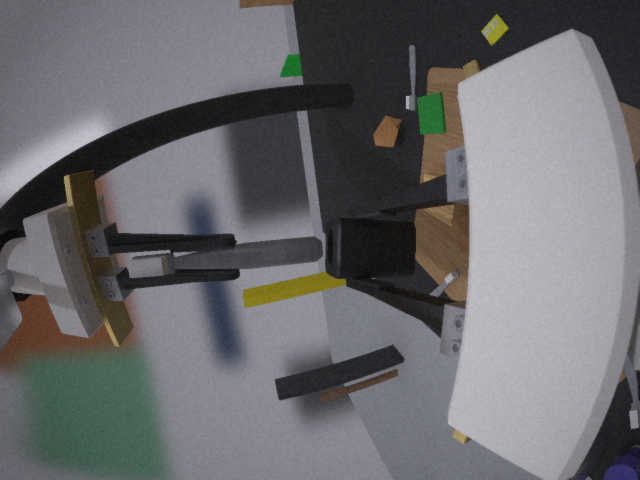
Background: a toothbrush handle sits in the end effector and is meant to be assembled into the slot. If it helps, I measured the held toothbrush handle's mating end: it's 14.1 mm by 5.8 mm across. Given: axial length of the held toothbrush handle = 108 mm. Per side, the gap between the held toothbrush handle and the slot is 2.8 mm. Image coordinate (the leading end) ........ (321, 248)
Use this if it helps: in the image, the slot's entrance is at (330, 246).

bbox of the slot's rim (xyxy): [327, 229, 333, 264]
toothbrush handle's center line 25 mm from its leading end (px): (275, 253)
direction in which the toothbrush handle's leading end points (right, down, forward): [0.97, -0.10, 0.21]

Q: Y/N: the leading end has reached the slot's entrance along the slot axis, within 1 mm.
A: no
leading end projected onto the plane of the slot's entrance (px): (331, 248)

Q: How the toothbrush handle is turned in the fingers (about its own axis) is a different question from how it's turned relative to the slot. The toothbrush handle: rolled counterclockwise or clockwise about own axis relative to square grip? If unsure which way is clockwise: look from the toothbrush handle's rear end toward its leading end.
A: counterclockwise

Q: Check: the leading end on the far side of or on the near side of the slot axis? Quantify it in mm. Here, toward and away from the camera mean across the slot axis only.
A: Hard to tell from this view: somewhere between 7.0 mm to the near side and 3.0 mm to the far side. A closer look or another angle would help.

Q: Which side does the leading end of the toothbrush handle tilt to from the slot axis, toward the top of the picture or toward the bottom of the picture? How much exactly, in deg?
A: up, 7°
